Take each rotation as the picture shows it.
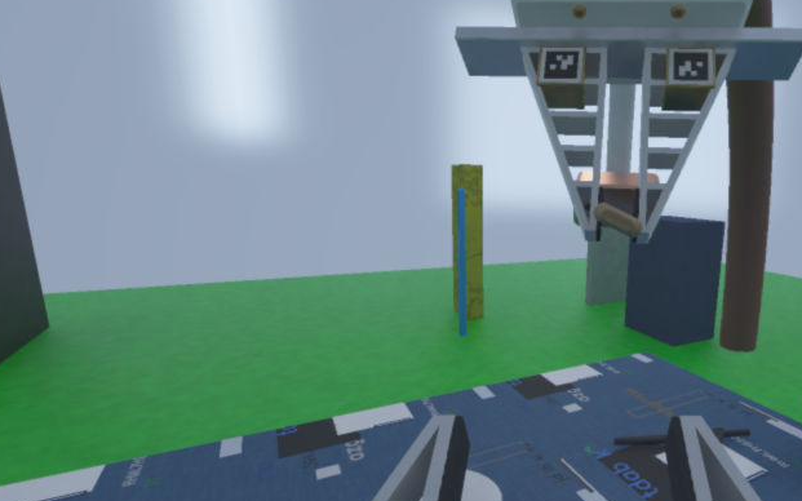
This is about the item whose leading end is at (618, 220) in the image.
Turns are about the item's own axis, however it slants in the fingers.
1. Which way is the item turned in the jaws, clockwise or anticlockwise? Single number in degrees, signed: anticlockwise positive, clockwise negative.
-24
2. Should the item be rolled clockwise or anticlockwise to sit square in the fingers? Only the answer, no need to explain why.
Anticlockwise
